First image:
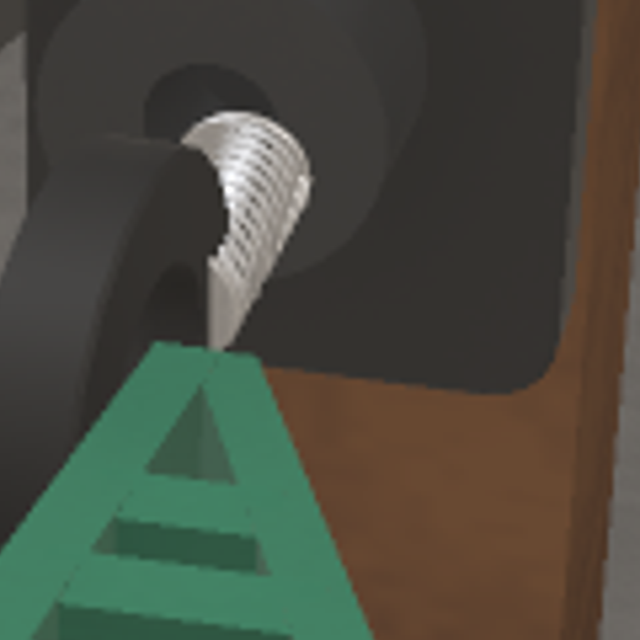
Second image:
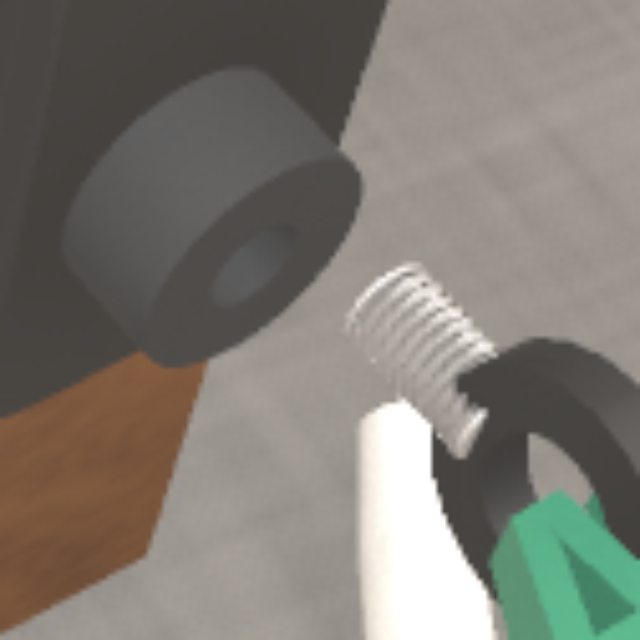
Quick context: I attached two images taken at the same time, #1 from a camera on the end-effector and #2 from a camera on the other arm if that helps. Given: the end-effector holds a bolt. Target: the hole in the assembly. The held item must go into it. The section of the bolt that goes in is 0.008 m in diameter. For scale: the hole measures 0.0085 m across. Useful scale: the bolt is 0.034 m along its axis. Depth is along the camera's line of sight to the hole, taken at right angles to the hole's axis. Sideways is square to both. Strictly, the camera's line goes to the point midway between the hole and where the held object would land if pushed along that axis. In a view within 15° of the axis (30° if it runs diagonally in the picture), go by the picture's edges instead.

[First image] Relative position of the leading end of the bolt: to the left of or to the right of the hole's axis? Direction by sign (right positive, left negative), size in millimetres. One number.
3
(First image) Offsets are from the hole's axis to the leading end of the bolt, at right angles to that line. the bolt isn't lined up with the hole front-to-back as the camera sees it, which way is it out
forward, toward the camera
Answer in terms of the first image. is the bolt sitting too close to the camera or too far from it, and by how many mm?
too close to the camera, 5 mm
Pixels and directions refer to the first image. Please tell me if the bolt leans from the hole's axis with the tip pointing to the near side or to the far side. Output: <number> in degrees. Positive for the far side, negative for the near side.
-0.7
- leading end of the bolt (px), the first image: (245, 171)
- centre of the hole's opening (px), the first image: (211, 126)
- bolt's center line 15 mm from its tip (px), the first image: (158, 313)
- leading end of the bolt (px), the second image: (381, 299)
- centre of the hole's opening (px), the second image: (253, 265)
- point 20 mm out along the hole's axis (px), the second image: (413, 439)
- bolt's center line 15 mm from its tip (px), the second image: (505, 432)
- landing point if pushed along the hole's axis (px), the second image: (307, 220)
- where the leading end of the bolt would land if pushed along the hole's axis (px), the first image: (290, 98)
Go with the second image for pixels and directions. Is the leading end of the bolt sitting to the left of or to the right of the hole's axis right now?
right
